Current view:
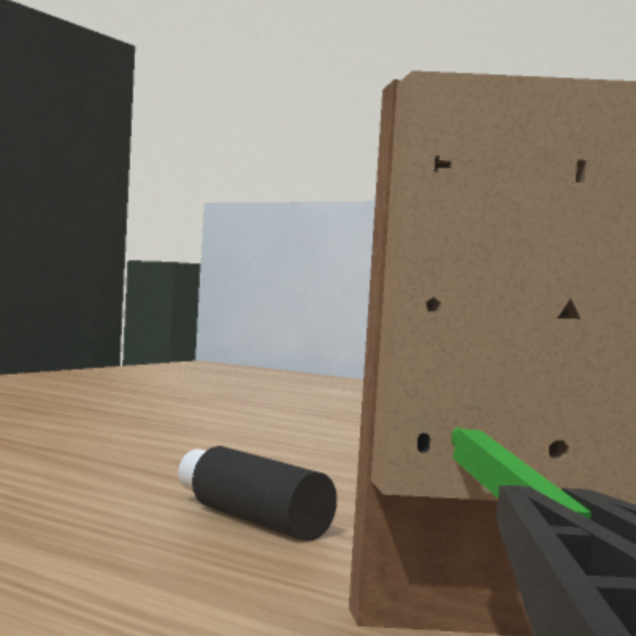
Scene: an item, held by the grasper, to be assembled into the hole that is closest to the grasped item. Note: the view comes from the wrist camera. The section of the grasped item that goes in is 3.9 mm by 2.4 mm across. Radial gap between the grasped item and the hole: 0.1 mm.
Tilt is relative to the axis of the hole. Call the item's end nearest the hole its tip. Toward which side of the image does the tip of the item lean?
Left
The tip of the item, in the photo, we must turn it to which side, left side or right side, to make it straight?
right
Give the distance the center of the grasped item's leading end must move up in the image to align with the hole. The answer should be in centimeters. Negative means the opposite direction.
-0.17
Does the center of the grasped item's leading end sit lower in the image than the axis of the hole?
no
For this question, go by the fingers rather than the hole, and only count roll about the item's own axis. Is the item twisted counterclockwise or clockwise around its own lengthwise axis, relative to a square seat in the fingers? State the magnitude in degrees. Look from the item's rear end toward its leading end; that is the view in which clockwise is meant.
clockwise, 3°
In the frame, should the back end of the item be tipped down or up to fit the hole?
up
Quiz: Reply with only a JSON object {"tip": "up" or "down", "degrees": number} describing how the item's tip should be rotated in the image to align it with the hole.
{"tip": "down", "degrees": 7}
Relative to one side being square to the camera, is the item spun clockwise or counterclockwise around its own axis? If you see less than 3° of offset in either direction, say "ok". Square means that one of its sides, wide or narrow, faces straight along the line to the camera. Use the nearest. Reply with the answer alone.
counterclockwise
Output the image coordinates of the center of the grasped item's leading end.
(457, 436)
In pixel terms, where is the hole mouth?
(423, 443)
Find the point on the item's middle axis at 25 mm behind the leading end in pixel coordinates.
(508, 478)
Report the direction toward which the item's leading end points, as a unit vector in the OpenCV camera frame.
[-0.04, -0.18, 0.98]
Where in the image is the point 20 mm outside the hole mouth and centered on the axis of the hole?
(453, 463)
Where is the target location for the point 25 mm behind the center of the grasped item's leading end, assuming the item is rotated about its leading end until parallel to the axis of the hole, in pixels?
(501, 461)
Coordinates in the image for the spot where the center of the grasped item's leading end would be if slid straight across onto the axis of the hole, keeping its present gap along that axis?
(426, 445)
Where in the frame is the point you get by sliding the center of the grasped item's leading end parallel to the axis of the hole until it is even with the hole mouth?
(453, 434)
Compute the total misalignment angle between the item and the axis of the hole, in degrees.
8°
